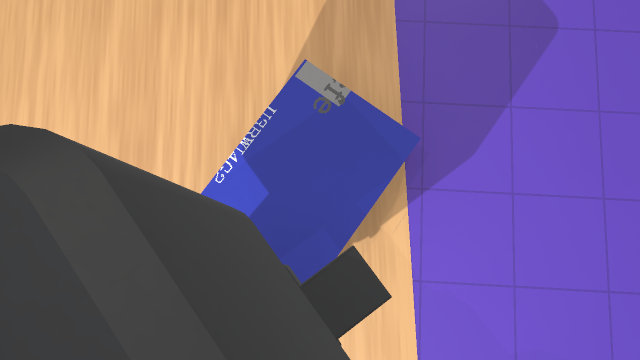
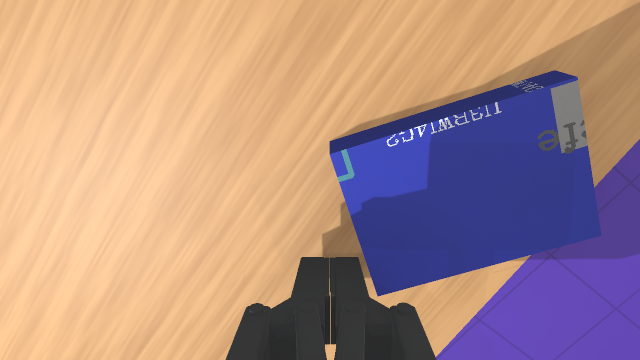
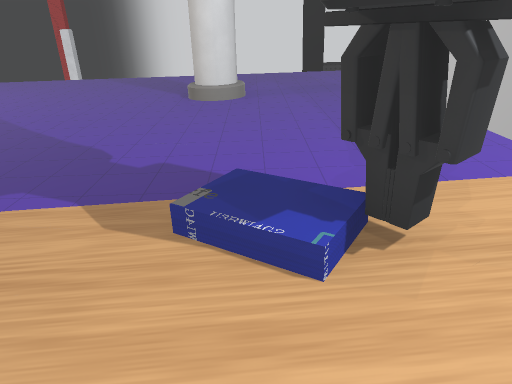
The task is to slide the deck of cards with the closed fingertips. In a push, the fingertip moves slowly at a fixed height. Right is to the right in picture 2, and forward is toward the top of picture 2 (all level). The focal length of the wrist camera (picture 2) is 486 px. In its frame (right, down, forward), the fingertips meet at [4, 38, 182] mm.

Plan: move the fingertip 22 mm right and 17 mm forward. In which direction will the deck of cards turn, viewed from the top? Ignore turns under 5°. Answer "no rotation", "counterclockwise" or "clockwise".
no rotation

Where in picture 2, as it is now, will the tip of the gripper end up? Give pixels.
[391, 240]
